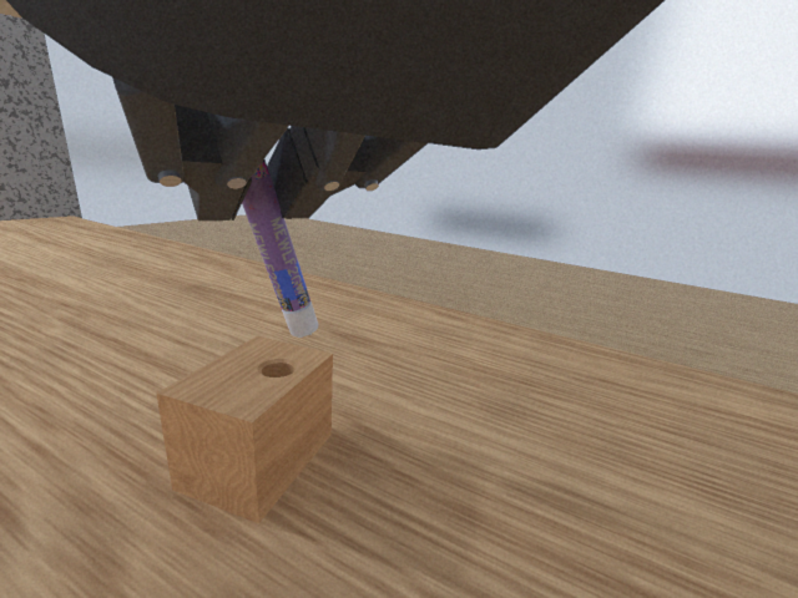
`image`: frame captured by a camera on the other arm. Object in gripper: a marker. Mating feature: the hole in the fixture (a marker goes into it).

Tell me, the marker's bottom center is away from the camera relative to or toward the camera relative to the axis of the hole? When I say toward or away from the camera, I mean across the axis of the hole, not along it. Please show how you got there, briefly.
Bottom at (305, 330), hole at (277, 367)
Gap along the axis ≈ 13.0 mm
Pushed straight in, it lands at (305, 358)
Its miss has a component of 7.3 px away from the camera
Scale that way ≈ 1.17 px/mm
Offset = 7.3 / 1.17 = 6.2 mm
So: Away
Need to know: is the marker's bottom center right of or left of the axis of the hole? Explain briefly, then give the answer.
Bottom at (305, 330), hole at (277, 367)
Gap along the axis ≈ 13.0 mm
Pushed straight in, it lands at (305, 358)
Its miss has a component of 27.7 px right
Scale that way ≈ 2.55 px/mm
Offset = 27.7 / 2.55 = 10.9 mm
So: Right
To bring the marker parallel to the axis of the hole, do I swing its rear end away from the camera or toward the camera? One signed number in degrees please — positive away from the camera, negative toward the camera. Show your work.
If it were straight, the marker would be seen about 66° from end-on
It's seen about 59° from end-on
Its rear end leans 66 - 59 = 7° toward the camera, so its bottom points away from the camera
So: 7
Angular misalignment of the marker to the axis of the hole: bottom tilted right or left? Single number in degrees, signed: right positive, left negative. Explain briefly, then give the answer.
Bottom at (305, 330)
50 mm back along its center line: (263, 211)
If it were straight, that would be at (304, 204)
The difference has a component of 40.6 px left
At about 2.98 px/mm, that's 40.6 / 2.98 = 13.6 mm
Its rear end leans asin(13.6 / 50) = 16° that way, so its bottom points right
So: 16
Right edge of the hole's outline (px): (294, 366)
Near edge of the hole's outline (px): (277, 375)
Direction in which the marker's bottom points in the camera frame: [0.15, 0.83, 0.54]
